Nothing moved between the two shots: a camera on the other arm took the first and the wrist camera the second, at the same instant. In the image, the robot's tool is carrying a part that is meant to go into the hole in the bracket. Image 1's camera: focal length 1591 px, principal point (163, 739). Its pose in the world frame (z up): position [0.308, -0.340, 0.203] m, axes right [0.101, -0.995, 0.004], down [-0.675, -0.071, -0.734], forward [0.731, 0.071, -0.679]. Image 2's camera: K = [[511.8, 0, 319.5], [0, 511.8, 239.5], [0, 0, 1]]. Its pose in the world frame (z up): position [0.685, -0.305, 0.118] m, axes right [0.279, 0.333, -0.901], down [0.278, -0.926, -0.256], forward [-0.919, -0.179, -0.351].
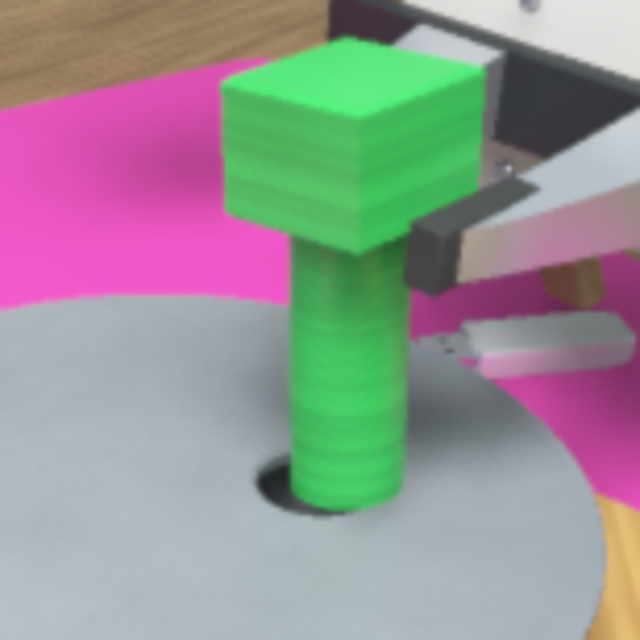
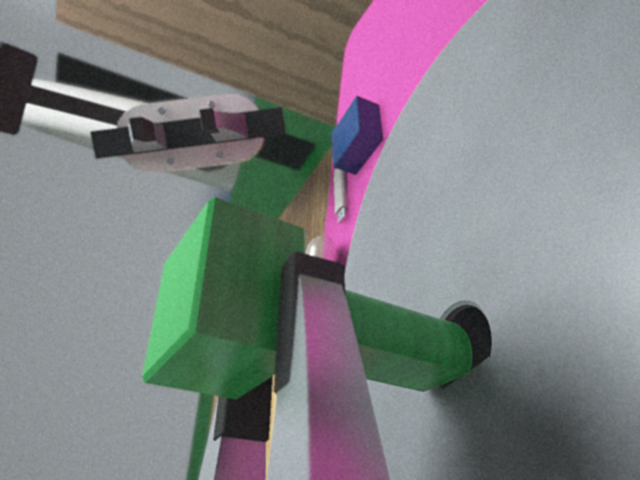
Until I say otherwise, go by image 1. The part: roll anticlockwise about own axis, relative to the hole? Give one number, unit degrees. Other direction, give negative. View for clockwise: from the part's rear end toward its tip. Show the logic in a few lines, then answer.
Across its tip, its midline runs from (305, 463) to (390, 499)
Matched to the hole, that would run from (301, 466) to (393, 497)
So it's rolled about 6° clockwise
Answer: -6
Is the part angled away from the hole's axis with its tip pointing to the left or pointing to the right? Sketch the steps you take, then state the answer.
Tip at (347, 481)
50 mm back along its center line: (350, 229)
If it were straight, that would be at (370, 239)
The difference has a component of 20.9 px to the left
At about 5.74 px/mm, that's 20.9 / 5.74 = 3.6 mm
Its rear end leans asin(3.6 / 50) = 4° that way, so its tip points to the right
Answer: Right
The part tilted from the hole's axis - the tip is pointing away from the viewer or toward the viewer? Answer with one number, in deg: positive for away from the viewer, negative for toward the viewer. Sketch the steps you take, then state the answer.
If it were straight, the part would be seen about 57° from end-on
It's seen about 61° from end-on
Its rear end leans 61 - 57 = 4° away from the viewer, so its tip points toward the viewer
Answer: -4
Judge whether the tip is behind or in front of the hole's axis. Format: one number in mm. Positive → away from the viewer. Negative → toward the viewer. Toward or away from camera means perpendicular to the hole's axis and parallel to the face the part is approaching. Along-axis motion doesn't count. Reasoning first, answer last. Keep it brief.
Image 1: tip at (347, 481), hole at (316, 479)
Image 2: tip at (442, 360), hole at (458, 346)
Let g be the gap along the axis, d the offset away from image 1's camera, and s the offset to the right in image 1
s ≈ 5.9 mm
In image 1 it looks -0.1 mm out along the axis: 0.84 g + 0.55 d - 0.01 s = -0.1
In image 2 it looks 3.6 mm out along the axis: 0.79 g - 0.57 d + 0.22 s = 3.6
Solving: g = 1.4 mm, d = -2.2 mm
Answer: -2.2
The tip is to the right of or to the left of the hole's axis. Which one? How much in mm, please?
Right, 5.9 mm
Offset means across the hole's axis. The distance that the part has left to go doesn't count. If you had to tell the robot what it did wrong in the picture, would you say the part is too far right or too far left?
I'd say it's too far right.
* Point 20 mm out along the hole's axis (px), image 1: (324, 389)
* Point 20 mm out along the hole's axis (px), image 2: (396, 332)
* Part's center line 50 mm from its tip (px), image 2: (284, 319)
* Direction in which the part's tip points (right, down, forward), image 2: [0.85, 0.30, 0.43]
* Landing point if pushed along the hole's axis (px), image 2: (446, 361)
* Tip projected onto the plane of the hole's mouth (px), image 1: (346, 487)
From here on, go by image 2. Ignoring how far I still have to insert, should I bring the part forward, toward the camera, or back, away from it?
I should bring it forward.
